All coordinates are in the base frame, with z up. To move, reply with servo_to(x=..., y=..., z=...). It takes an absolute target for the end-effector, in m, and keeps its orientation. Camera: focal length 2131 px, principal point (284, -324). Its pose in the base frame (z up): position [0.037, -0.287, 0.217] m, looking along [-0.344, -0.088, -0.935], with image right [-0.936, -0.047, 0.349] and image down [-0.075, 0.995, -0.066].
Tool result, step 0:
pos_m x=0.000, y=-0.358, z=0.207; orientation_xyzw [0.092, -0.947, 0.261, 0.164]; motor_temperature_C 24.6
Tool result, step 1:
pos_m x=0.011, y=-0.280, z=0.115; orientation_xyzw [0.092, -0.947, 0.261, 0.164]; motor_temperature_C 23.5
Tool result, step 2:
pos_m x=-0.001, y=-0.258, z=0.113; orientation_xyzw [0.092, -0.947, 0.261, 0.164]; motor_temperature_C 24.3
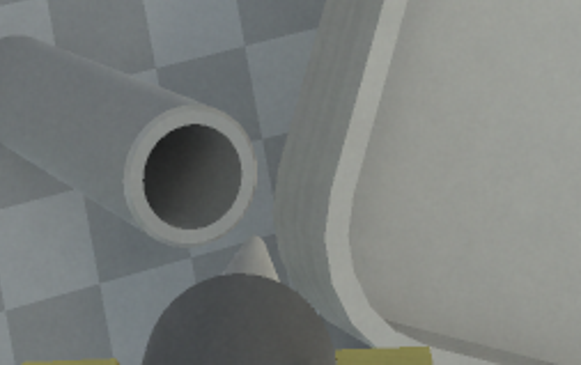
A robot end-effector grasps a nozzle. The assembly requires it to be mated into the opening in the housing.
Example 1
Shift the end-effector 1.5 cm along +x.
servo_to(x=0.014, y=-0.258, z=0.113)
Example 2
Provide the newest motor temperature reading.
24.3 C
